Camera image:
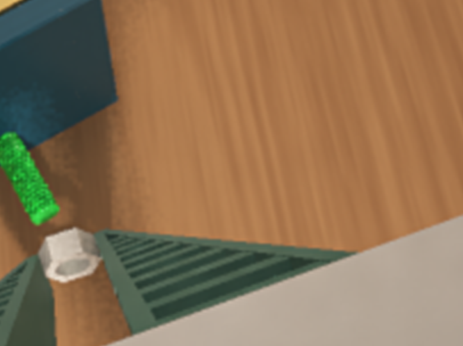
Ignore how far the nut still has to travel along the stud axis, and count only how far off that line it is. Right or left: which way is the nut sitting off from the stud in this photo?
right
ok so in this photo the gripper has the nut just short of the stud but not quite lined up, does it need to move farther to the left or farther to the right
farther to the left
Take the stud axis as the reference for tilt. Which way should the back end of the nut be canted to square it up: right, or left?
It should be canted right.
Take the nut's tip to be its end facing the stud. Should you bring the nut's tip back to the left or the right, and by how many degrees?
The left, 12°
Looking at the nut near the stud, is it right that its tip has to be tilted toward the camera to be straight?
Yes
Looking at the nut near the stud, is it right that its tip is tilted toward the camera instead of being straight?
No
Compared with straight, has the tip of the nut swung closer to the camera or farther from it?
farther
